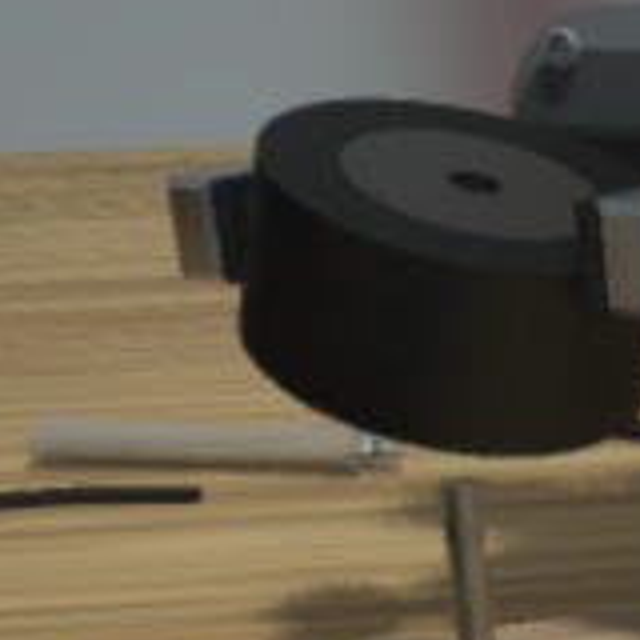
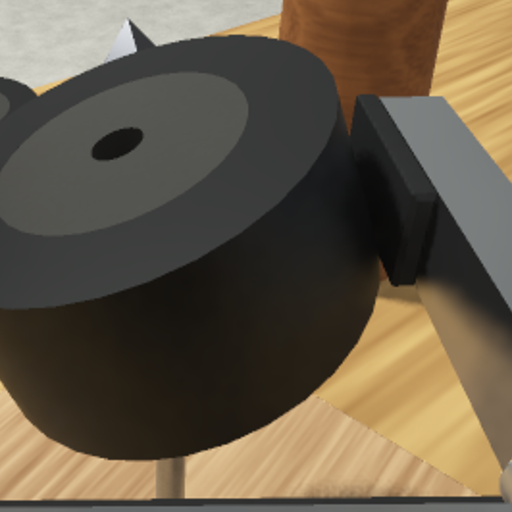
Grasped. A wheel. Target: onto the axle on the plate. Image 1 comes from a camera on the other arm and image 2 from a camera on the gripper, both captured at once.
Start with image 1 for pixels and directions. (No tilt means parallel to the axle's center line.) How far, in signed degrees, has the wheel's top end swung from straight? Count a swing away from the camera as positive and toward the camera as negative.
-14°

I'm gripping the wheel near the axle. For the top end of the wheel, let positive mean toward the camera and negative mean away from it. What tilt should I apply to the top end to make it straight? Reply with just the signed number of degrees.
-14

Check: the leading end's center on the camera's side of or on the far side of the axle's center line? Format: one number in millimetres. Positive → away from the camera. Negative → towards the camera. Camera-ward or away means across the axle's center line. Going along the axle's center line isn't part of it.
2.1

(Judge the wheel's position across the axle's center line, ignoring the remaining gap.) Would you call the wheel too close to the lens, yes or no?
No

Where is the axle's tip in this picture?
(457, 482)

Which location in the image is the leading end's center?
(446, 361)

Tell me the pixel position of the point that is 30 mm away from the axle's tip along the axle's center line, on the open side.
(424, 203)

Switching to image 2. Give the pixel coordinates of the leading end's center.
(183, 288)

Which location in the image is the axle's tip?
(172, 354)

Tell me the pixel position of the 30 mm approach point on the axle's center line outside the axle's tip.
(174, 153)

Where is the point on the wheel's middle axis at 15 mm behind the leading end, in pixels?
(136, 186)

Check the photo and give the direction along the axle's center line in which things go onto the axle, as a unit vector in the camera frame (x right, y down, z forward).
[0.01, 0.85, 0.52]

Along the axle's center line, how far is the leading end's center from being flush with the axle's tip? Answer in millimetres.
12.9 mm

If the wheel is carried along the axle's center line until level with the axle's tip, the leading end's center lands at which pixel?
(181, 365)

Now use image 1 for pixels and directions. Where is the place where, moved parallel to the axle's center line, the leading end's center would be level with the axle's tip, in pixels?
(459, 477)

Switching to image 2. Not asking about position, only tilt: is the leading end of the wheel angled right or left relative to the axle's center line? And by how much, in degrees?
20° right

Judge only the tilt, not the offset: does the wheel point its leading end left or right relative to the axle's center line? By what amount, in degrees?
20° right
